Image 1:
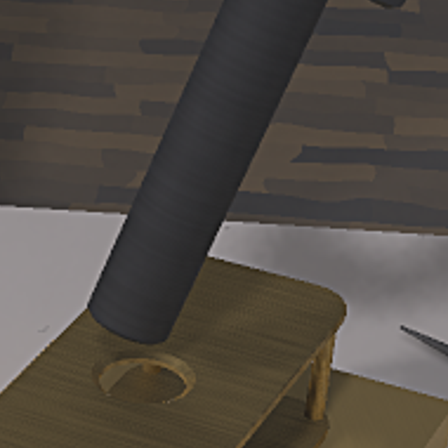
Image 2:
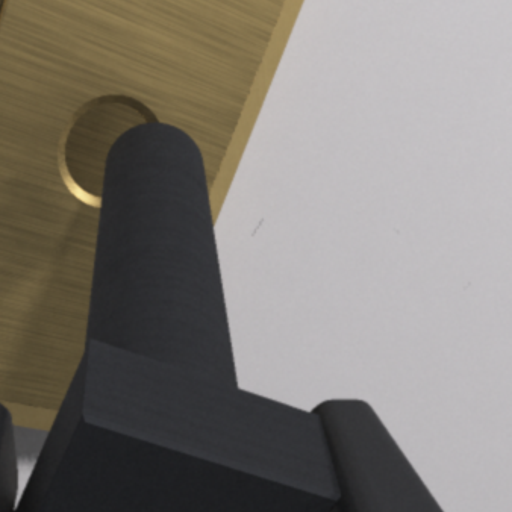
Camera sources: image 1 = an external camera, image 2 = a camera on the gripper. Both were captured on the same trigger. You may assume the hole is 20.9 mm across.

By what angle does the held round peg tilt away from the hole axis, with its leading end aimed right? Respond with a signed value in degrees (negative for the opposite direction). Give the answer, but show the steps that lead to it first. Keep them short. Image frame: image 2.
Leading end at [154, 168]
50 mm back along its center line: [156, 287]
If it were straight, that would be at [261, 239]
The difference has a component of 96.1 px left
At about 5.93 px/mm, that's 96.1 / 5.93 = 16.2 mm
Its tail end leans asin(16.2 / 50) = 19° that way, so its leading end points right
=> 19

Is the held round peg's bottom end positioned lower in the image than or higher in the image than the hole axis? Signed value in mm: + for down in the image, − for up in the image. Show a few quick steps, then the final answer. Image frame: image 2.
Leading end at [154, 168], hole at [112, 153]
Gap along the axis ≈ 12.7 mm
Pushed straight in, it lands at [135, 156]
Its miss has a component of 4.8 px down in the image
Scale that way ≈ 4.57 px/mm
Offset = 4.8 / 4.57 = 1.1 mm
=> 1.1

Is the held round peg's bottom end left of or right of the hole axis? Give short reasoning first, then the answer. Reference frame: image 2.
Leading end at [154, 168], hole at [112, 153]
Gap along the axis ≈ 12.7 mm
Pushed straight in, it lands at [135, 156]
Its miss has a component of 22.4 px right
Scale that way ≈ 4.36 px/mm
Offset = 22.4 / 4.36 = 5.1 mm
=> right

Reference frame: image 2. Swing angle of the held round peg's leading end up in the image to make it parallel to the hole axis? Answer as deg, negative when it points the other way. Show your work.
Leading end at [154, 168]
50 mm back along its center line: [156, 287]
If it were straight, that would be at [261, 239]
The difference has a component of 43.7 px down in the image
At about 6.05 px/mm, that's 43.7 / 6.05 = 7.2 mm
Its tail end leans asin(7.2 / 50) = 8° that way, so its leading end points up in the image
=> -8
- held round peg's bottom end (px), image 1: [125, 324]
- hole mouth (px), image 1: [143, 376]
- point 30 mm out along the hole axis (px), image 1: [153, 262]
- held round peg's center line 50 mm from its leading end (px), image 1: [216, 128]
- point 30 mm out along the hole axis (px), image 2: [159, 185]
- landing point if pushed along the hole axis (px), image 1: [121, 372]

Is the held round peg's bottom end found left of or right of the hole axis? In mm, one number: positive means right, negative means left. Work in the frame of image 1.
-5.1

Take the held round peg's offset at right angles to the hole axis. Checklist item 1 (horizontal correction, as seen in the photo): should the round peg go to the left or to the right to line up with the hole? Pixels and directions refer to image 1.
Right

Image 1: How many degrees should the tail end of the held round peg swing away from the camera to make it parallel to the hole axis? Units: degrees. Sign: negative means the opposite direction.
-9

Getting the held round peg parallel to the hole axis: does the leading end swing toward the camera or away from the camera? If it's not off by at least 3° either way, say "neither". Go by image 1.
away
